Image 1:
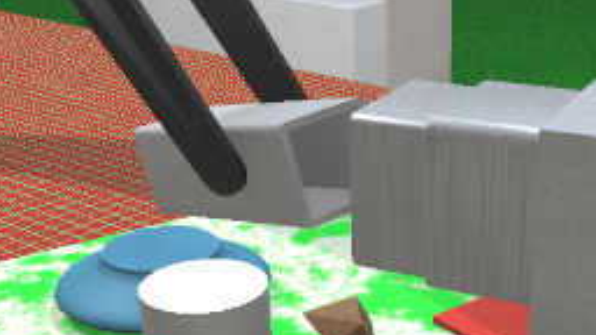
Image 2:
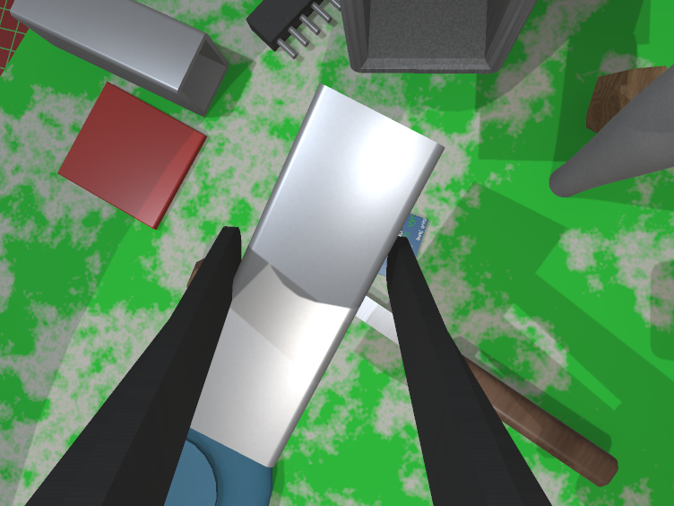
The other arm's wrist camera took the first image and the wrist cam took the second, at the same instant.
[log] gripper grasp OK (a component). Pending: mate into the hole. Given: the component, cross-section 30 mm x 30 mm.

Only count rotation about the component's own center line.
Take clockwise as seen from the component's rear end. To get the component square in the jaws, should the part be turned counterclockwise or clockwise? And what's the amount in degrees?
11° clockwise

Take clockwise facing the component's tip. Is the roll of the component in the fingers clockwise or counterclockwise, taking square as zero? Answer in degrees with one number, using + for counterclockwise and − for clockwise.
-11

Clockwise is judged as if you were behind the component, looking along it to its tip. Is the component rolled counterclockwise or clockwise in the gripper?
Counterclockwise
